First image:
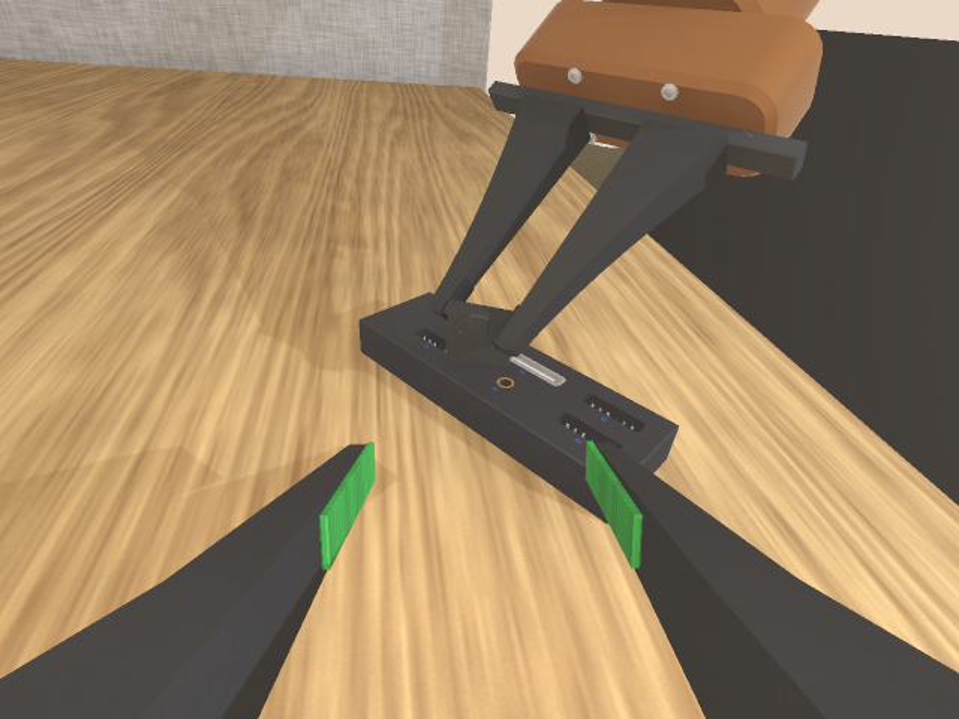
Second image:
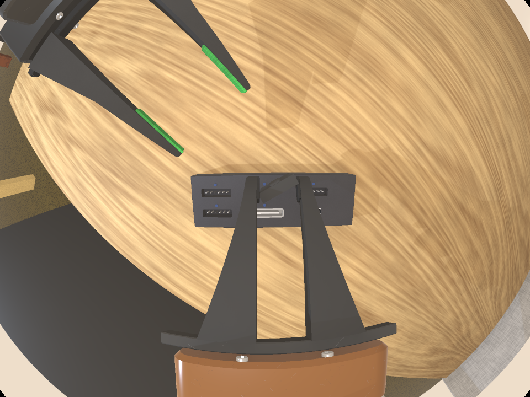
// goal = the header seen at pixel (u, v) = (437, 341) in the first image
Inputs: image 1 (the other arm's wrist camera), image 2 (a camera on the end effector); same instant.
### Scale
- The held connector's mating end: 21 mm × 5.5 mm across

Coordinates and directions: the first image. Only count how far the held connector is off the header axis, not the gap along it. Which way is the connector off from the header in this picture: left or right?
right

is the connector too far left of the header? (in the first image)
no

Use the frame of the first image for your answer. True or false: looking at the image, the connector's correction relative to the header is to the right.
False

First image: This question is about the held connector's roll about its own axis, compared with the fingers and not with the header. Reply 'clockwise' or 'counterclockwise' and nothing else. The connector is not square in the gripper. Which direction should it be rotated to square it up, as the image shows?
clockwise

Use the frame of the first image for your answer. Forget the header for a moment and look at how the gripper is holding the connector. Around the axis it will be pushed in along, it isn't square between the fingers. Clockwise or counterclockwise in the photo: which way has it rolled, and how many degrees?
counterclockwise, 30 degrees

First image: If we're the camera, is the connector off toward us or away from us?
toward us

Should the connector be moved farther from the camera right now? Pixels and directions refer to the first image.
Yes

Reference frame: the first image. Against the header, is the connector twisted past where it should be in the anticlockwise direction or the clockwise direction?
anticlockwise
